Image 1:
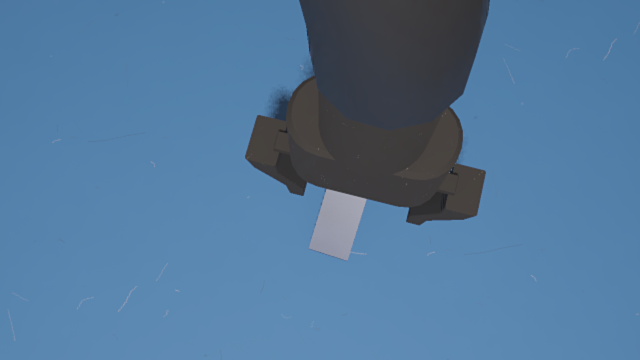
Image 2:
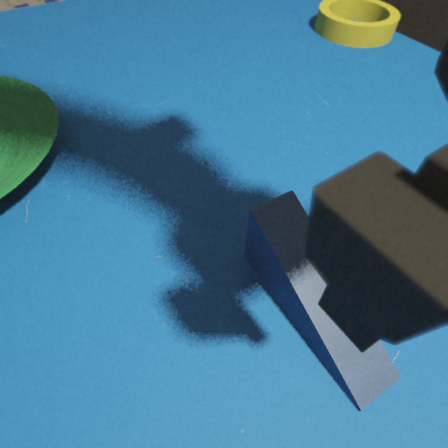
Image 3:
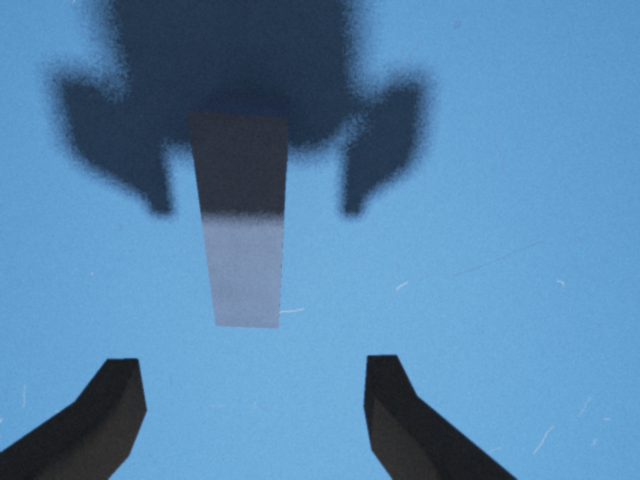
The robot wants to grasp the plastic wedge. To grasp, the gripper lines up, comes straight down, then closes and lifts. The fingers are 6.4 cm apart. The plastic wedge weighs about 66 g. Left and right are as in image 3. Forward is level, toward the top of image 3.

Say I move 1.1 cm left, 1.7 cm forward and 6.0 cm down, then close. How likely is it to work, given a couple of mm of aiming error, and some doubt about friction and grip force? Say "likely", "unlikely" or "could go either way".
likely
